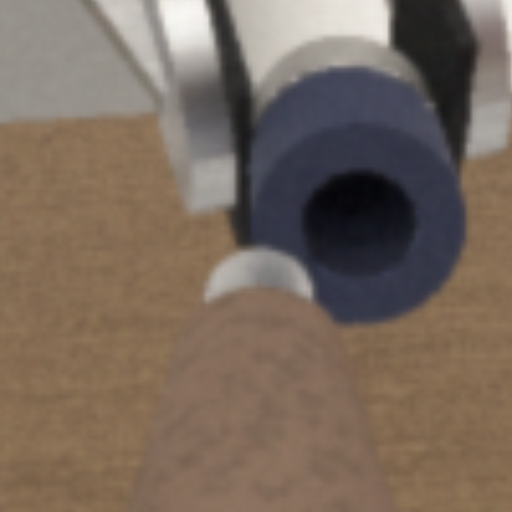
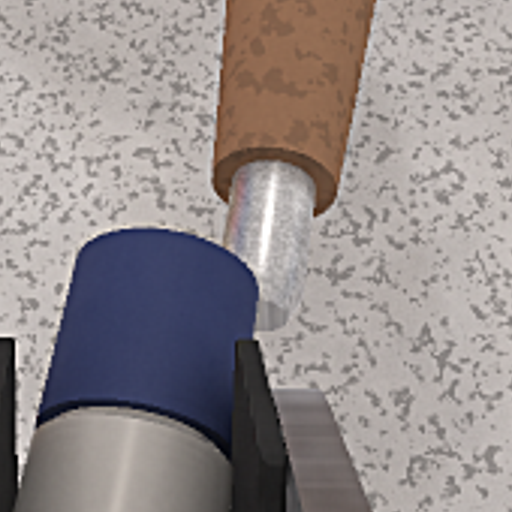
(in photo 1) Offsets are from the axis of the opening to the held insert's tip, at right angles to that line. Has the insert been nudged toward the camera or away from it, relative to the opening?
Away from it
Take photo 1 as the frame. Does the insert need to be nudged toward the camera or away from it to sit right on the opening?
Toward it
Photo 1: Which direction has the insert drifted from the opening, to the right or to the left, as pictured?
It has drifted to the left.
